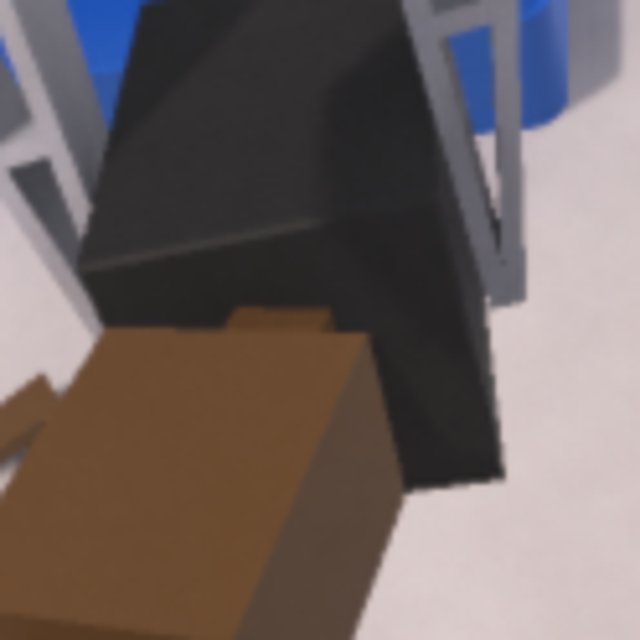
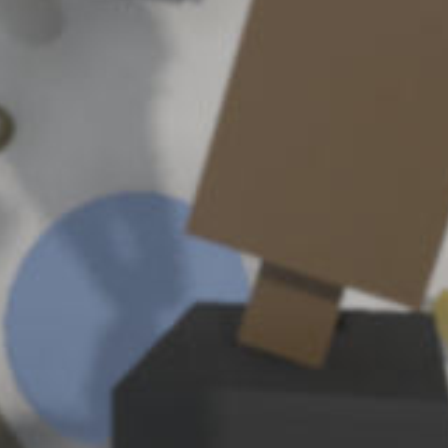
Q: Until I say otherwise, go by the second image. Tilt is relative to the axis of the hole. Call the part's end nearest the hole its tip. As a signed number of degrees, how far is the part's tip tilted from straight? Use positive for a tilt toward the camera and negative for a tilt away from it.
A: -3°

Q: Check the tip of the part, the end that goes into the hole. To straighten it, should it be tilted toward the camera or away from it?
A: Toward the camera

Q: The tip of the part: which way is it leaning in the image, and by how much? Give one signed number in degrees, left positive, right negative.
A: 15°

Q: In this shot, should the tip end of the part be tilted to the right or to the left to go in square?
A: It should be tilted to the right.

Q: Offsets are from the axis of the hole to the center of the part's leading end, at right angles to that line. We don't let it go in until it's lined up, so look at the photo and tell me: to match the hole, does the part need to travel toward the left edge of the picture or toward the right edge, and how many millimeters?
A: Toward the right edge, 2.2 mm

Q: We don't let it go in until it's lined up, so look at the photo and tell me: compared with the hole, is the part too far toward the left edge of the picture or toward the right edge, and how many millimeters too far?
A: Toward the left edge, 2.2 mm

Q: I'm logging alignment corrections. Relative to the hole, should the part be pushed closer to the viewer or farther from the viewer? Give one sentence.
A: It should be pushed farther from the viewer.

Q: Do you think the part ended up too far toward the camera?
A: Yes

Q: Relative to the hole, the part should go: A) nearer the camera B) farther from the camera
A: B
